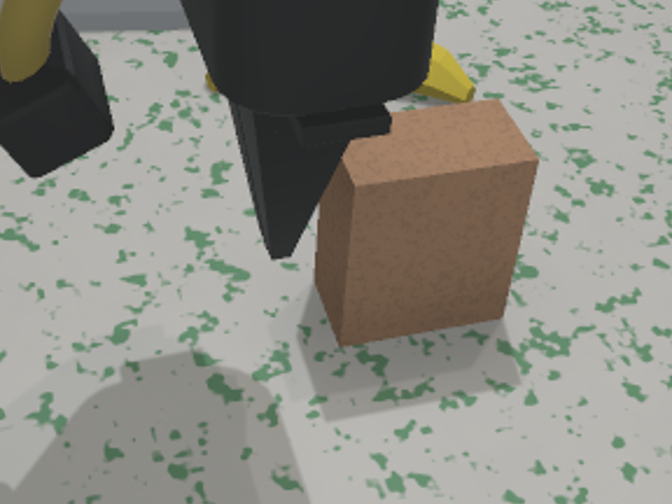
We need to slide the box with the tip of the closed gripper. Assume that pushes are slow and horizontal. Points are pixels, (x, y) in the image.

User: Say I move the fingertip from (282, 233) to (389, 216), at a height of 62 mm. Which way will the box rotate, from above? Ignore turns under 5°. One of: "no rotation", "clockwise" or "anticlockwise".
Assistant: anticlockwise
